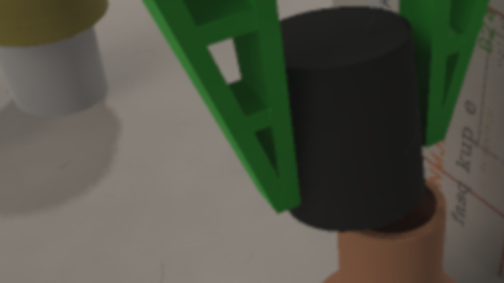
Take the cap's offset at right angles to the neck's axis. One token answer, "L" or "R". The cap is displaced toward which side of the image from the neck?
L
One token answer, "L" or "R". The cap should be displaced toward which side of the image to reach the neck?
R
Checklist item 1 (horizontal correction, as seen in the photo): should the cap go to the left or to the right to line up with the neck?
Right
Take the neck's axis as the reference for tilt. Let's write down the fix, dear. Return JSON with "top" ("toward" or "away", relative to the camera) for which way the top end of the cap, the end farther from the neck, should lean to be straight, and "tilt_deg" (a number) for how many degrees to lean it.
{"top": "toward", "tilt_deg": 7}
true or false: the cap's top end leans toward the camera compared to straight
false
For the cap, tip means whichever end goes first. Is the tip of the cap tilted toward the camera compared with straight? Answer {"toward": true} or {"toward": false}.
{"toward": true}
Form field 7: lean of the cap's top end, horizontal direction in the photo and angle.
Left, 6°
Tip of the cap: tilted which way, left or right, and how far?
6° to the right
